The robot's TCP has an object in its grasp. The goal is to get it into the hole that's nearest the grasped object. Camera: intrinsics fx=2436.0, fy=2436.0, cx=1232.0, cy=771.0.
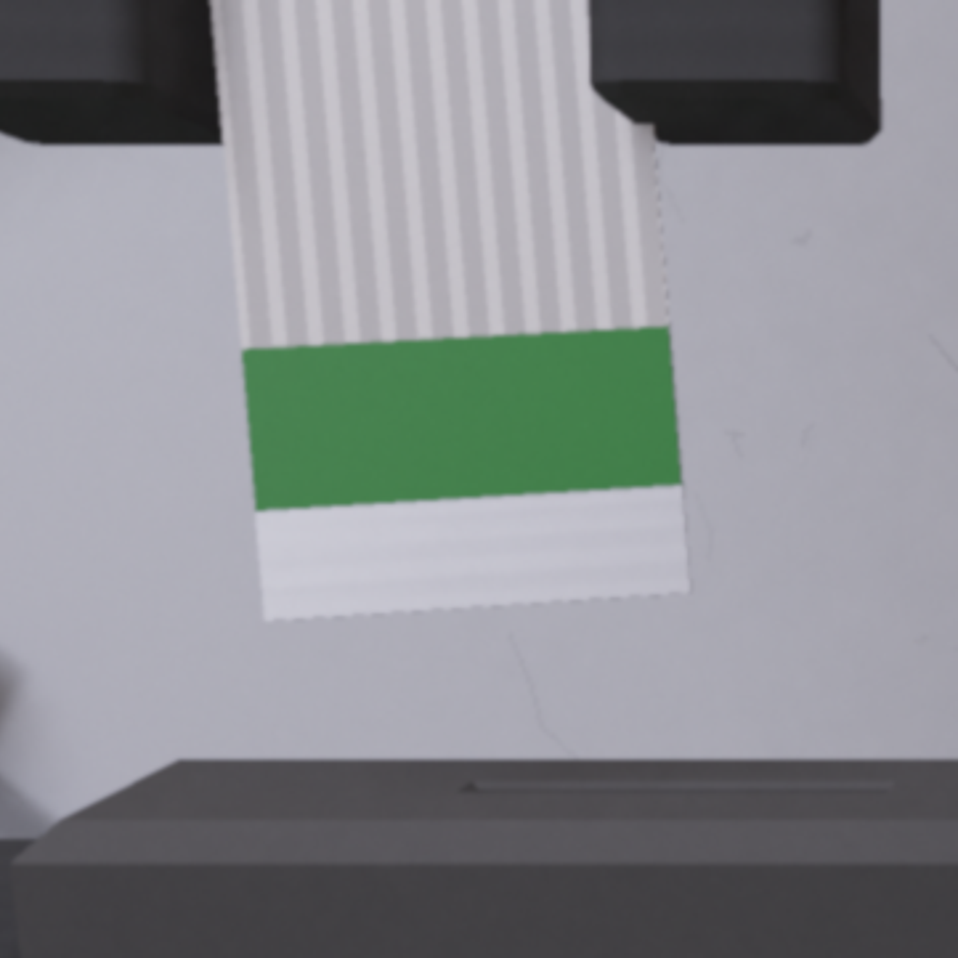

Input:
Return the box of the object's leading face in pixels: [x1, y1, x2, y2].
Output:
[267, 592, 689, 621]

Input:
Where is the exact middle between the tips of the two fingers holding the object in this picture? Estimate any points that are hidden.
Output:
[412, 121]

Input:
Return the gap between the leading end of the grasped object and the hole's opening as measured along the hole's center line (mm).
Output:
7.6

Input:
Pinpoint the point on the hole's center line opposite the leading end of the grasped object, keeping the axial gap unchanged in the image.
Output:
[669, 594]

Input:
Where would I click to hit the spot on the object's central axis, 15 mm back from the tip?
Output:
[447, 203]

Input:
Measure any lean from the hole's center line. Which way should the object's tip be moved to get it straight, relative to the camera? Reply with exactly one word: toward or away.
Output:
away

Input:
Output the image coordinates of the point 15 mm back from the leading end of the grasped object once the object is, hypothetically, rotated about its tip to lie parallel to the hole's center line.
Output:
[453, 193]

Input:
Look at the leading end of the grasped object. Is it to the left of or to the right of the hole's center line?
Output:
left

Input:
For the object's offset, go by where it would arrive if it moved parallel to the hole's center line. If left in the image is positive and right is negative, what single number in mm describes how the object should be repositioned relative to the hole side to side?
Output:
-6.9 mm

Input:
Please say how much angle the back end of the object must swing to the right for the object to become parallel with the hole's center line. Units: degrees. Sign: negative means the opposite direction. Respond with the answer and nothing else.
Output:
1

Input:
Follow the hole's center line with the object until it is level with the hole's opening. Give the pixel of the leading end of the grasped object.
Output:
[494, 804]

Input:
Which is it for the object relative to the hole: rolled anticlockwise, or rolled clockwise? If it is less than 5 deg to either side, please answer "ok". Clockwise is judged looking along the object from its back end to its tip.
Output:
anticlockwise

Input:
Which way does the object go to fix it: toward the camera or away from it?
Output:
Away from the camera, 1.3 mm.

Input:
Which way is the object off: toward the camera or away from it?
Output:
Toward the camera, 1.3 mm.

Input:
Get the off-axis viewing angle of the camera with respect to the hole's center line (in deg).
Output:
77

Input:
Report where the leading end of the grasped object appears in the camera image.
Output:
[481, 606]

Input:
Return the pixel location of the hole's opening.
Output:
[679, 786]

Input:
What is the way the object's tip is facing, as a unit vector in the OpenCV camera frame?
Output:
[0.07, 1.00, 0.04]
